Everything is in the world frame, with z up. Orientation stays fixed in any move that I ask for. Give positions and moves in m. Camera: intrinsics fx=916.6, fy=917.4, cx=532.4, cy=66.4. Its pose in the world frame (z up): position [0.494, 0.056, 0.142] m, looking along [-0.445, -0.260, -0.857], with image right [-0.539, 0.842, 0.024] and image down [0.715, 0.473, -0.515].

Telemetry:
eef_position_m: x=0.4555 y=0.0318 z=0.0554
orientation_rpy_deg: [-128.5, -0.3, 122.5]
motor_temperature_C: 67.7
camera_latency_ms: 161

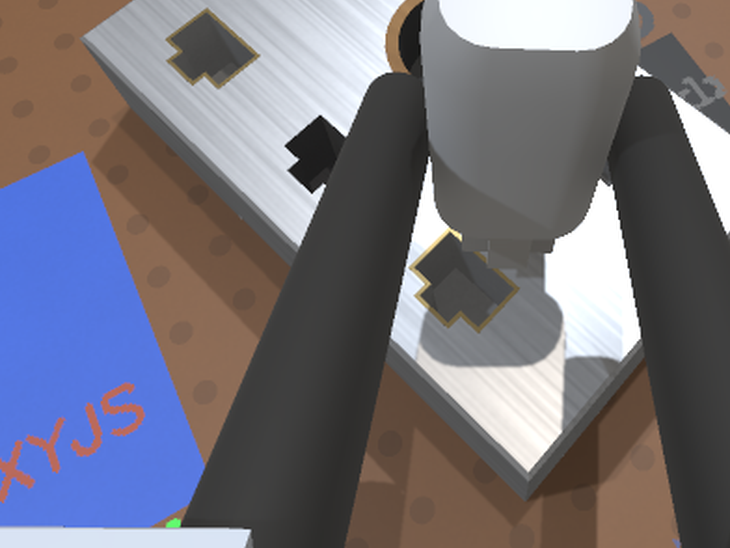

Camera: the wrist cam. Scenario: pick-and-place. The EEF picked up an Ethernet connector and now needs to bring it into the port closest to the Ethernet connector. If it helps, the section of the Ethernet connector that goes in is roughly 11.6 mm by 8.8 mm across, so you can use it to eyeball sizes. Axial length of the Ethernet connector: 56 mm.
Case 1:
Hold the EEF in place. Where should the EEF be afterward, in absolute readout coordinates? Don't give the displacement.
x=0.4555 y=0.0318 z=0.0554

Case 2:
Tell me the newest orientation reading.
[-128.5, -0.3, 122.5]

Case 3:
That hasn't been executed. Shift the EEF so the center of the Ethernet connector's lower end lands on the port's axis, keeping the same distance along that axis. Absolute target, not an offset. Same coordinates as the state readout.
x=0.4625 y=0.0295 z=0.0554
